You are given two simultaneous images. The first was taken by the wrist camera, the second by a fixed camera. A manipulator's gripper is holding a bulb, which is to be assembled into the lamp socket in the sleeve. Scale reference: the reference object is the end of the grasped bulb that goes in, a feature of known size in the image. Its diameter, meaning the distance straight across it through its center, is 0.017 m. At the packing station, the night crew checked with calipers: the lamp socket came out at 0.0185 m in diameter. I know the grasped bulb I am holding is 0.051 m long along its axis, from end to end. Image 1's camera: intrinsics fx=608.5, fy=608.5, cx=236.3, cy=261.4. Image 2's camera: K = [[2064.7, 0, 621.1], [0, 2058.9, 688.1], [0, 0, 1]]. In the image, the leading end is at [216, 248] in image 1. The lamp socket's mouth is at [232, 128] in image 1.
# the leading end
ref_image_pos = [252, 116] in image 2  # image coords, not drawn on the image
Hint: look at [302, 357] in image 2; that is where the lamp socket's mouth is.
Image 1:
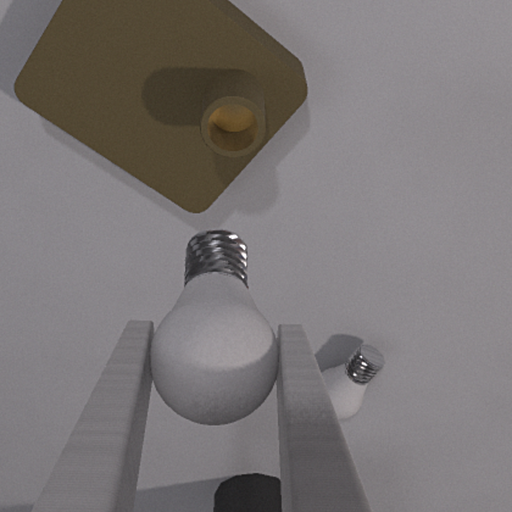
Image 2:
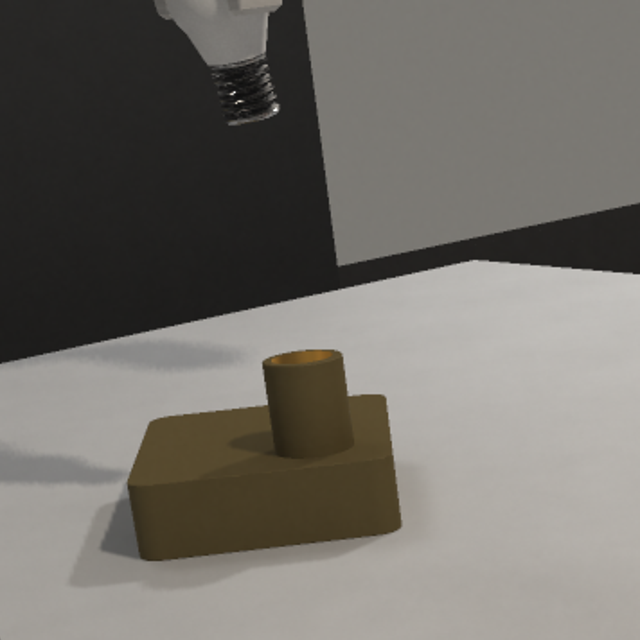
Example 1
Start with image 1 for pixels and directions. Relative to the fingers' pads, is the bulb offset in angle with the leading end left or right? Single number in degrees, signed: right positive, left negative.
-1
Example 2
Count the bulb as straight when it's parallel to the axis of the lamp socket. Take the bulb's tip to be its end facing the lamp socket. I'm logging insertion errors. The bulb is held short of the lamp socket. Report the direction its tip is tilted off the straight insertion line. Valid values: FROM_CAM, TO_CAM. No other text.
TO_CAM
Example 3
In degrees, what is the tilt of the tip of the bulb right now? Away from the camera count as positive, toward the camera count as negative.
-10°
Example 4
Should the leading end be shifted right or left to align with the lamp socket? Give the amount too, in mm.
right, 3.0 mm
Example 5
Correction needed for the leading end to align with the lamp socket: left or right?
right
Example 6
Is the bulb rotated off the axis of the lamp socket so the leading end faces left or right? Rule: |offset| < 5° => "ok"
ok
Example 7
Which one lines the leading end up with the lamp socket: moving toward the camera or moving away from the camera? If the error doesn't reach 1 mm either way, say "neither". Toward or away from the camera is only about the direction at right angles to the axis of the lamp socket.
toward
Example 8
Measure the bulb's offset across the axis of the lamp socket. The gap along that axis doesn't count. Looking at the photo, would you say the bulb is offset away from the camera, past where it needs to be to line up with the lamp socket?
Yes
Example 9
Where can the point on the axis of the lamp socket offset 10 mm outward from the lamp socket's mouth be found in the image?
[232, 140]
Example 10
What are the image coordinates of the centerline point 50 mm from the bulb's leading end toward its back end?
[213, 412]
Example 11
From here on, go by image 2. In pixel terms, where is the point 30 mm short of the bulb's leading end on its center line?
[223, 10]
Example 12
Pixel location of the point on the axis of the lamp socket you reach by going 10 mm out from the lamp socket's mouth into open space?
[297, 324]
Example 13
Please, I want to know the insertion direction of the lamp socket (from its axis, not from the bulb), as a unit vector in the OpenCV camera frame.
[0.08, 0.93, 0.35]
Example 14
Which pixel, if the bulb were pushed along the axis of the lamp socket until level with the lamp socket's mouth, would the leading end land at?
[287, 358]
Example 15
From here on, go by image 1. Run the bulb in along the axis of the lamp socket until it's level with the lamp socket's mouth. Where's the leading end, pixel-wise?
[224, 136]
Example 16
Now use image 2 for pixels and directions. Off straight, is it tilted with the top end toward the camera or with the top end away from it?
Top toward
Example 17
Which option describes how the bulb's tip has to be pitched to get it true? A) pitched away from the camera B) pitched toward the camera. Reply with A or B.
B
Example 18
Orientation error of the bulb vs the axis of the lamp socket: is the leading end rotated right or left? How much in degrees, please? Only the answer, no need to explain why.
right, 7°
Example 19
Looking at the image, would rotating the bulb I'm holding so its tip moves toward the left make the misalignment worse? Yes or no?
No
